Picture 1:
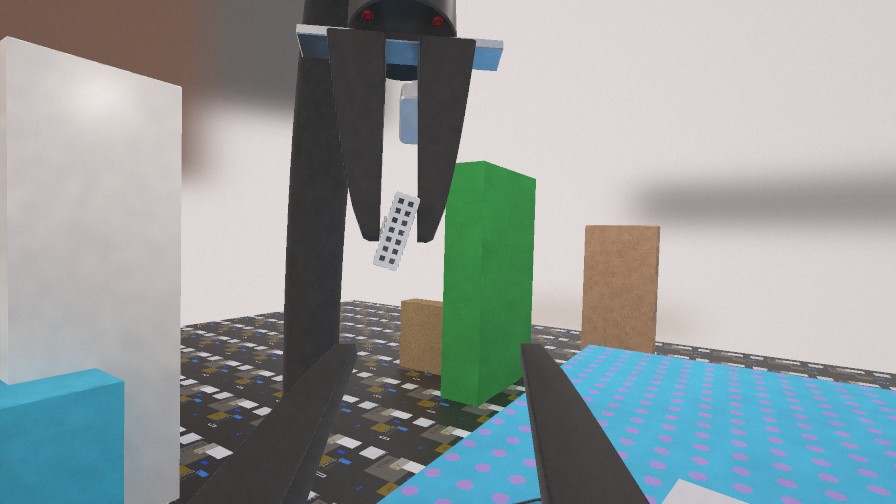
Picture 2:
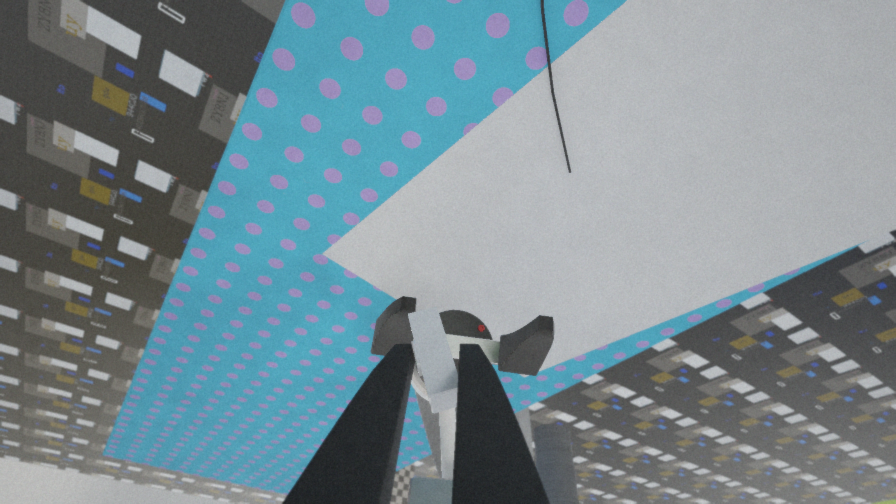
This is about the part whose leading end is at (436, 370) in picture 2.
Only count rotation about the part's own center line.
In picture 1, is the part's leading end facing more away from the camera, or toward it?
Toward
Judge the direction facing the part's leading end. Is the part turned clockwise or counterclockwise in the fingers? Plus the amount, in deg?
Clockwise, 17 deg
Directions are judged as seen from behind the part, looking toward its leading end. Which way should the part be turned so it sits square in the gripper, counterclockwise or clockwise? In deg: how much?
Clockwise, 17 deg
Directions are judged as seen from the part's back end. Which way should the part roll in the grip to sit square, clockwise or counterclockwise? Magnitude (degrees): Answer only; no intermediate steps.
Clockwise, 17 deg
